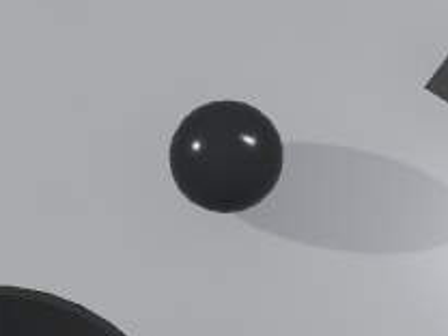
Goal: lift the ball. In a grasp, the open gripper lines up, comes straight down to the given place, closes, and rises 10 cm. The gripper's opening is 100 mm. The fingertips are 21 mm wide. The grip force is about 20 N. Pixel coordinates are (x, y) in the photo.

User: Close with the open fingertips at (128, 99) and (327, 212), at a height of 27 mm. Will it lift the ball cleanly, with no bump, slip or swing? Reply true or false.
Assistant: true
